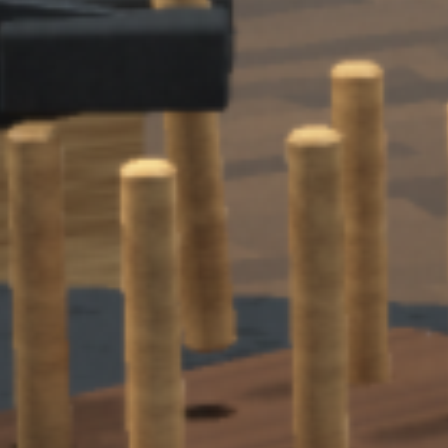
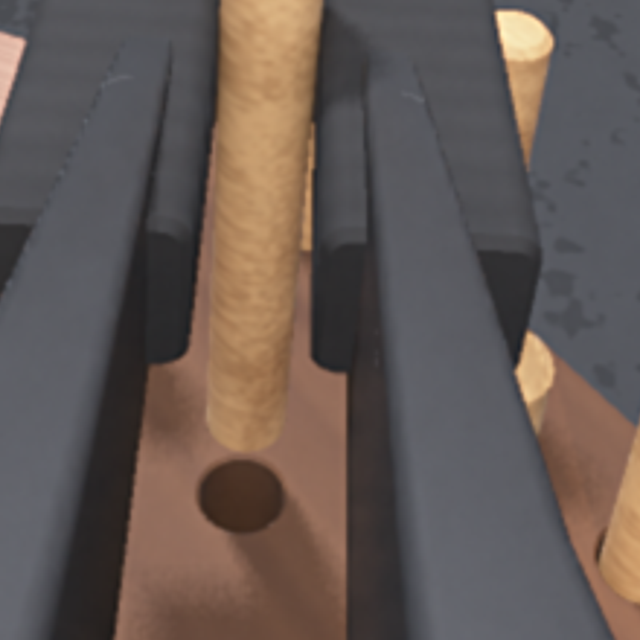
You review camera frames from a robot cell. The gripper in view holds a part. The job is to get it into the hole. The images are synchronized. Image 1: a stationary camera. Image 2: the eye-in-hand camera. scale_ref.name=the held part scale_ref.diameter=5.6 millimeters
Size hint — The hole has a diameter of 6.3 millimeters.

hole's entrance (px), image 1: (206, 410)
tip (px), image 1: (210, 346)
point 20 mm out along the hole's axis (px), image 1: (201, 226)
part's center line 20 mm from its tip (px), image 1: (194, 162)
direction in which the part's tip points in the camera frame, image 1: [0.08, 0.96, 0.27]
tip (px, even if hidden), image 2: (246, 422)
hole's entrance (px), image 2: (241, 493)
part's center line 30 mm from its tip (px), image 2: (265, 100)
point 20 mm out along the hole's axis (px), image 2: (254, 296)
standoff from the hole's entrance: 7.0 mm
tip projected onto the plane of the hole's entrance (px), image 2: (242, 486)
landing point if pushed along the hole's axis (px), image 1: (211, 410)
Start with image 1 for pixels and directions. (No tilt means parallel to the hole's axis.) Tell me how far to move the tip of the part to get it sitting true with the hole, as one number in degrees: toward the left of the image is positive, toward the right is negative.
3°
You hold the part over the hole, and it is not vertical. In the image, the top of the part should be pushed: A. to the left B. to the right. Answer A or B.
B
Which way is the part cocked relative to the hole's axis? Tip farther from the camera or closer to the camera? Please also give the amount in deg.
0°
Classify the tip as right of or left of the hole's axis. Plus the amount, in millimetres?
right, 0.6 mm
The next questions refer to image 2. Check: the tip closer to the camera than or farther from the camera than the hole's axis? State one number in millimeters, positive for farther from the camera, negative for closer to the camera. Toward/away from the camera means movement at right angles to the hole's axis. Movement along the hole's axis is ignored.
0.6
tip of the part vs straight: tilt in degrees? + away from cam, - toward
+3°
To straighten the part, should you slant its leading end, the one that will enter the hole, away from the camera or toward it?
toward
